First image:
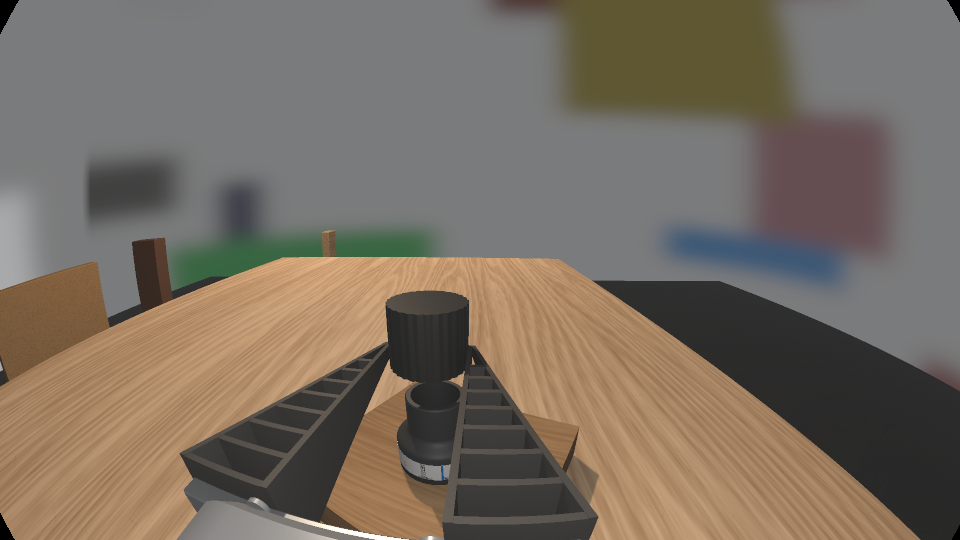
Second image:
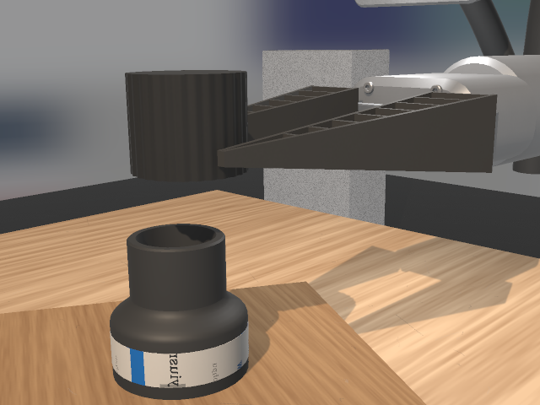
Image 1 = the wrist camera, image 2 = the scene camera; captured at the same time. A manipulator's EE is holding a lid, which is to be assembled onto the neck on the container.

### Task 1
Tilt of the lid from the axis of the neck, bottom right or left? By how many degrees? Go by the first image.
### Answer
0°
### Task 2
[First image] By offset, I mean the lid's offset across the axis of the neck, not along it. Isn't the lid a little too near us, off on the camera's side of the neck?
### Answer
Yes
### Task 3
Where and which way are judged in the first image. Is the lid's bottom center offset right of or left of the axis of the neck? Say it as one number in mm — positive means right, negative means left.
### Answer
-2.2
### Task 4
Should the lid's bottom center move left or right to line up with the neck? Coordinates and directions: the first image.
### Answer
right
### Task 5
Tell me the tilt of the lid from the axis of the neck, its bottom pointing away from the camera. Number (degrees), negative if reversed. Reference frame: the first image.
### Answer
0
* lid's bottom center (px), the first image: [429, 363]
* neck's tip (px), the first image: [435, 393]
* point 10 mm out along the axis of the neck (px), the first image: [434, 376]
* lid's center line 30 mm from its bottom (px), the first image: [427, 301]
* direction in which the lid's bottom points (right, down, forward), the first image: [-0.02, 0.98, 0.21]
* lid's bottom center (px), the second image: [190, 170]
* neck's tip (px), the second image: [176, 235]
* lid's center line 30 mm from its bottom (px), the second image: [186, 72]
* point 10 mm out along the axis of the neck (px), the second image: [174, 204]
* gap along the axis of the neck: 20.4 mm
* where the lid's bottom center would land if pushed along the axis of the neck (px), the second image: [192, 233]
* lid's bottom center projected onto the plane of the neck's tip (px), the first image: [431, 399]
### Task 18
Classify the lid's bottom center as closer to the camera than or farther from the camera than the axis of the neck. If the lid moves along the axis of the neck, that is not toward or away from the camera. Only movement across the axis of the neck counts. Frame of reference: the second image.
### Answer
farther
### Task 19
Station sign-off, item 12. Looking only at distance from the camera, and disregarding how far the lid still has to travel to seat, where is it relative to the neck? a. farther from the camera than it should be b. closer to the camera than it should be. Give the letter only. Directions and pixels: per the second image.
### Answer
a
